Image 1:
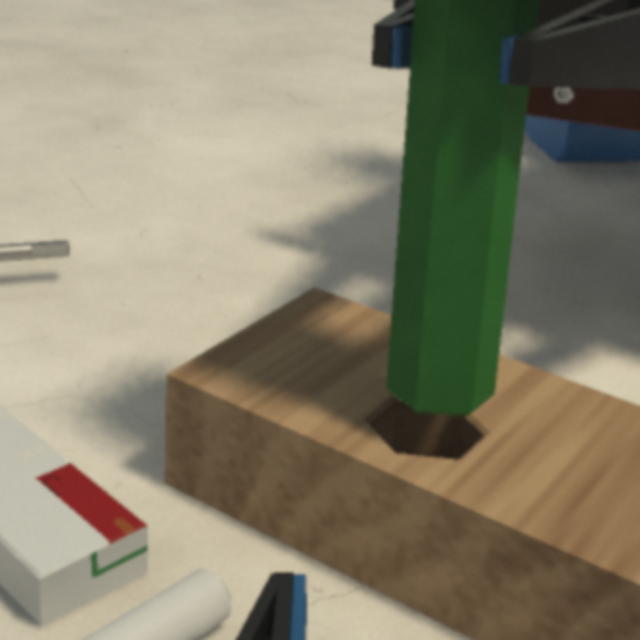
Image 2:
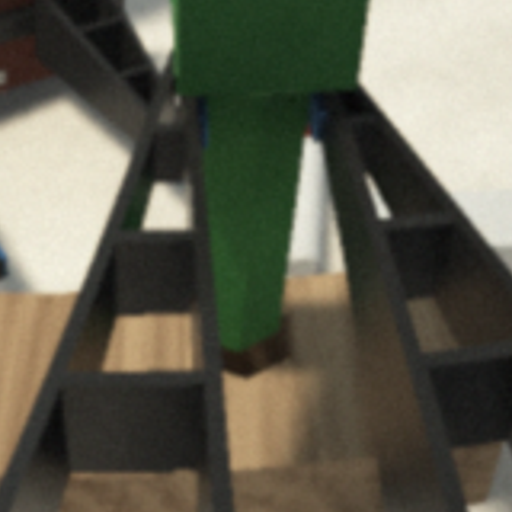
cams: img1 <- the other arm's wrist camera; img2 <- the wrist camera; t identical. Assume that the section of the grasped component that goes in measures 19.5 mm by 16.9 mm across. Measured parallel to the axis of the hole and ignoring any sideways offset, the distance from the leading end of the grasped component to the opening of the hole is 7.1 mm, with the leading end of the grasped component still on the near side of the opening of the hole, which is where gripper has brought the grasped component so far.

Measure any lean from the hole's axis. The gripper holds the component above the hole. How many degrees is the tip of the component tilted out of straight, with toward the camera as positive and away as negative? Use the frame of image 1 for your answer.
+6°
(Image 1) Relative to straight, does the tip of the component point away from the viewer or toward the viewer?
toward
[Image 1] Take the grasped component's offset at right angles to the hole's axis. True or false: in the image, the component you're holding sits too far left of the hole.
False
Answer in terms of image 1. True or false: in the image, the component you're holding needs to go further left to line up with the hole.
True
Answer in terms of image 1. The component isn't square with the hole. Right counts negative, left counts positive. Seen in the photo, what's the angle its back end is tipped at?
3°
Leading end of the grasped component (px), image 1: (439, 396)
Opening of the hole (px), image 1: (426, 425)
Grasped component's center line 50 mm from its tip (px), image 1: (465, 119)
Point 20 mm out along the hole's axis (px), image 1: (440, 330)
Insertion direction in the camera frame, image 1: [-0.06, 0.89, 0.46]
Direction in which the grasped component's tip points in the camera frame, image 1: [-0.04, 0.94, 0.35]
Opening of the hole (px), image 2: (244, 339)
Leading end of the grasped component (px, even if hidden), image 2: (234, 317)
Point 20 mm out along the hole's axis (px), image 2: (241, 274)
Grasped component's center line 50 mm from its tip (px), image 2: (250, 141)
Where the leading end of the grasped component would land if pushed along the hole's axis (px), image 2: (235, 339)
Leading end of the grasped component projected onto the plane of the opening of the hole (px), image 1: (435, 429)
